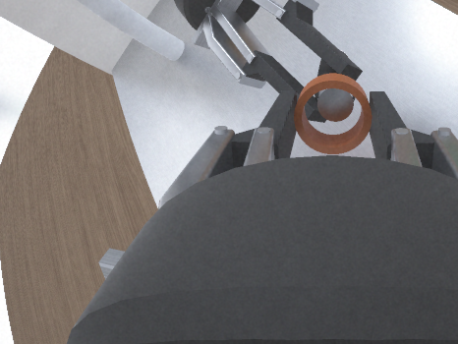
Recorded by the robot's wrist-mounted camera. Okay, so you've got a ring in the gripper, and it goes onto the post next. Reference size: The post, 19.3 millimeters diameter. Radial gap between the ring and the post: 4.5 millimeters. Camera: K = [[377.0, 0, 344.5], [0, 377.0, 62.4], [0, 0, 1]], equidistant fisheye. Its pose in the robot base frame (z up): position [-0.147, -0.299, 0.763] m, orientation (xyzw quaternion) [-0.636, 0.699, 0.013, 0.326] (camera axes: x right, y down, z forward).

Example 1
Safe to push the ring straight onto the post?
Yes. It's lined up and straight, so guide it straight on.
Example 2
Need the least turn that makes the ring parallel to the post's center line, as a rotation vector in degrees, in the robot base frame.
[0, 0, 0]
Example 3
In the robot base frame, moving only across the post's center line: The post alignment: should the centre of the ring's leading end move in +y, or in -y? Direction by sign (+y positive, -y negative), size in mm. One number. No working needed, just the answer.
-0.7
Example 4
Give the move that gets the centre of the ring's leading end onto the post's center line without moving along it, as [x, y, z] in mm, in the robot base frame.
[-1.2, -0.7, -1.5]
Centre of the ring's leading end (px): [333, 108]
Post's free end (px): [335, 104]
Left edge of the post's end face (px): [317, 104]
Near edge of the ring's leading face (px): [332, 73]
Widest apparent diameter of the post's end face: 36 px
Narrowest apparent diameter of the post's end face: 34 px
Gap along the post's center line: 11.9 mm
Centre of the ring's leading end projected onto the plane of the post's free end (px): [333, 101]
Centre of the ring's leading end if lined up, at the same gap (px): [335, 111]
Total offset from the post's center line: 2.1 mm
